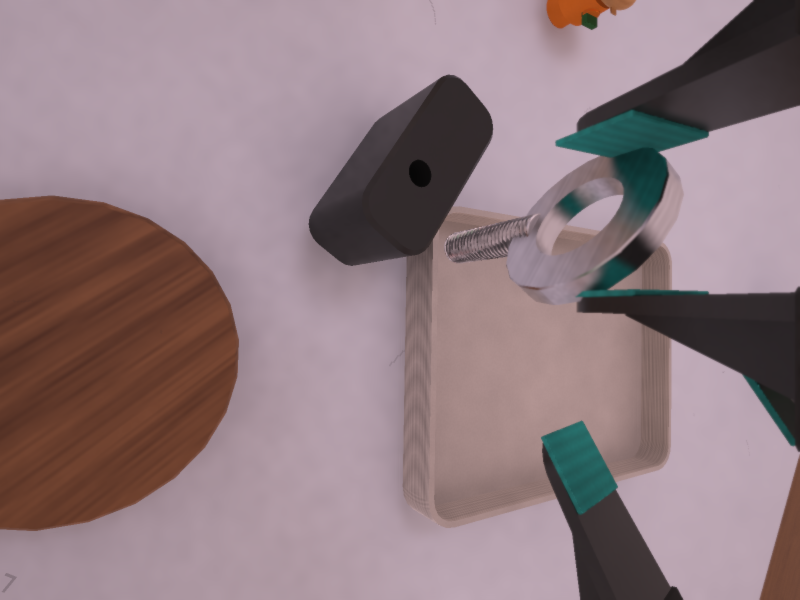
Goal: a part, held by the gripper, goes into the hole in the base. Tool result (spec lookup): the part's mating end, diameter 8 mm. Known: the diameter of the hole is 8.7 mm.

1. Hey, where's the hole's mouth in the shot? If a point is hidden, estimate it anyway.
[420, 173]
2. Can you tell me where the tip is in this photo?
[456, 248]
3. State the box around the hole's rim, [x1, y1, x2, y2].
[408, 159, 431, 187]
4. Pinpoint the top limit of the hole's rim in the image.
[416, 159]
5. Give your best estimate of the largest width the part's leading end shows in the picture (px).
30 px
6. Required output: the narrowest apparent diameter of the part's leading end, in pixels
25 px
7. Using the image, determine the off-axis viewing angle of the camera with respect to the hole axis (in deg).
37.5 degrees
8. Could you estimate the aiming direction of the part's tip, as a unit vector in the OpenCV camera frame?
[-0.48, 0.00, 0.88]
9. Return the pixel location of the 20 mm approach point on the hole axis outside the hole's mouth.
[460, 156]
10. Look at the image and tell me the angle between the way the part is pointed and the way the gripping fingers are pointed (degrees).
0.0 degrees
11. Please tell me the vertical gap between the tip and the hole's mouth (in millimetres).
30.3 mm
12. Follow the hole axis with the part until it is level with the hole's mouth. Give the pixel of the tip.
[394, 258]
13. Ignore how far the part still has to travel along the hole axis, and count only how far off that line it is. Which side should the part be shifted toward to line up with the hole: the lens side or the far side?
the far side
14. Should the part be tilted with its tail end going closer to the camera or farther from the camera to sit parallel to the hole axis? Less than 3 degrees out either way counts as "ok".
farther
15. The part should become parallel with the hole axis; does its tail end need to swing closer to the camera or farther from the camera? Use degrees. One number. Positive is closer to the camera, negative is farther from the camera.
-4.4
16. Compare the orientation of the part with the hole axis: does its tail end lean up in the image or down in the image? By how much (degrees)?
up, 1.1 degrees
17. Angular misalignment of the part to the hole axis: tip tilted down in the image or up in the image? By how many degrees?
down, 1.1 degrees
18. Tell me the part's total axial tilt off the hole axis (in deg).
4.5 degrees
